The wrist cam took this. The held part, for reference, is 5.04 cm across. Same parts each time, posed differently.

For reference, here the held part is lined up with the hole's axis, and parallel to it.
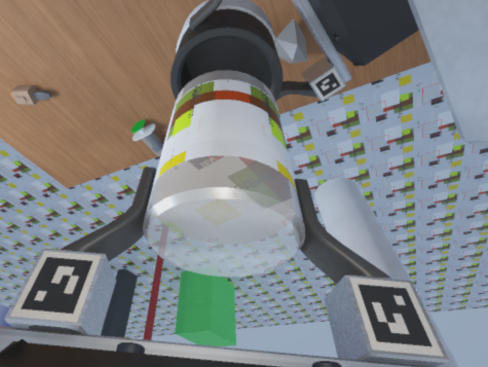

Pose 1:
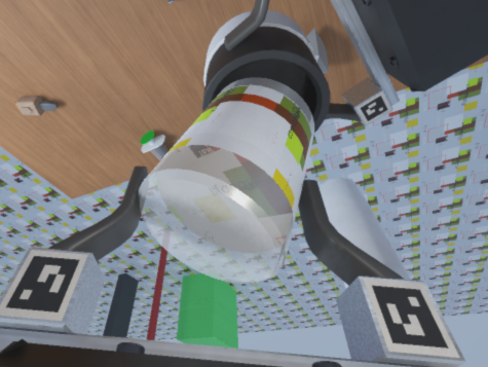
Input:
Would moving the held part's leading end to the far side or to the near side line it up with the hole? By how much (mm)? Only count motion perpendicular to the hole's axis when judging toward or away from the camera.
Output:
0 mm
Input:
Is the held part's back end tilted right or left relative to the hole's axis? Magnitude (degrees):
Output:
left, 19 degrees
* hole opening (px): (264, 110)
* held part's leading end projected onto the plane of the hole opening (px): (258, 111)
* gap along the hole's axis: 11 mm

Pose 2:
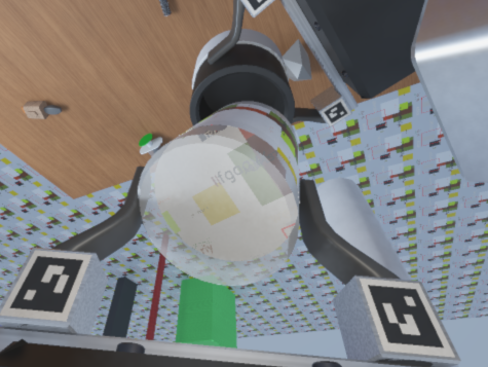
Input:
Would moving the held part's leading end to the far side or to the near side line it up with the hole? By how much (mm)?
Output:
far side, 1 mm
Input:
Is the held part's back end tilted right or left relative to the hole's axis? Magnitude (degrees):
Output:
left, 11 degrees
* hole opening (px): (241, 114)
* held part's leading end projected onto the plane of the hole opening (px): (245, 112)
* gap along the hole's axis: 34 mm

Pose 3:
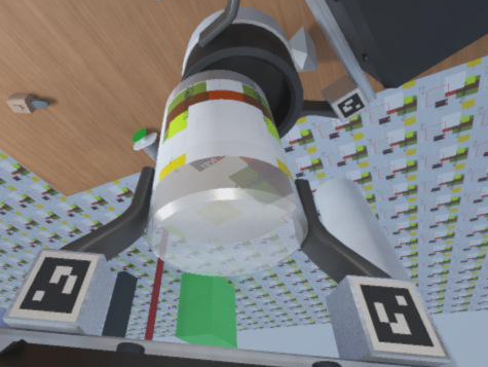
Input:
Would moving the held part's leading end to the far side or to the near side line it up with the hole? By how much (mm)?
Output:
far side, 1 mm
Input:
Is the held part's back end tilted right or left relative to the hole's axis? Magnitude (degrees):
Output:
right, 5 degrees
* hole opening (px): (239, 107)
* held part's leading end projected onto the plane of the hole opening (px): (216, 105)
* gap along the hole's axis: 8 mm
